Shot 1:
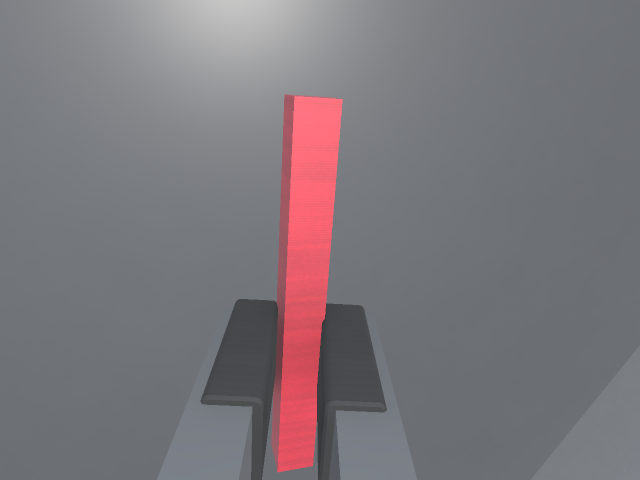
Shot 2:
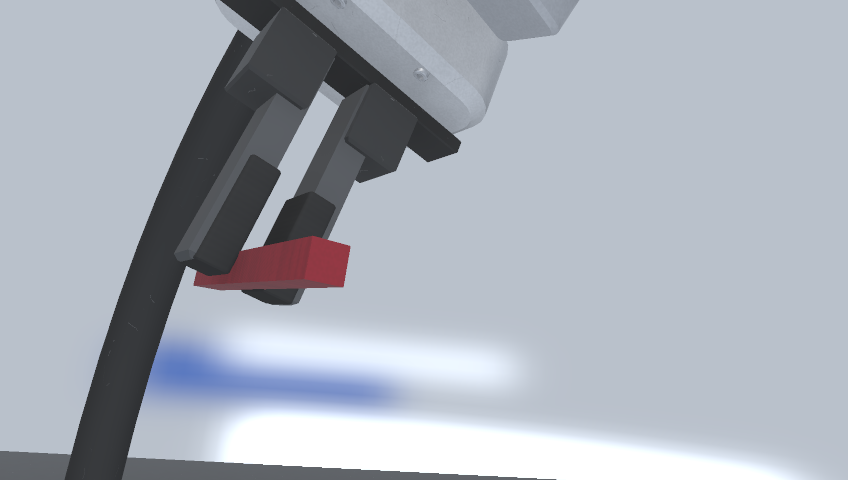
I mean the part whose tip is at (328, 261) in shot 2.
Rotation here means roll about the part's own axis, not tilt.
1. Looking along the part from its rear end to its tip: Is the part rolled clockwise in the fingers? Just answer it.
Yes
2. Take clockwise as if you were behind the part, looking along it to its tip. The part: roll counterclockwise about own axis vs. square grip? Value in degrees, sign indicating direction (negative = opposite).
-15
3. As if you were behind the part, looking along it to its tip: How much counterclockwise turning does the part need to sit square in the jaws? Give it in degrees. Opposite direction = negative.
15
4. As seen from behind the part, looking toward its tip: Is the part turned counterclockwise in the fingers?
No
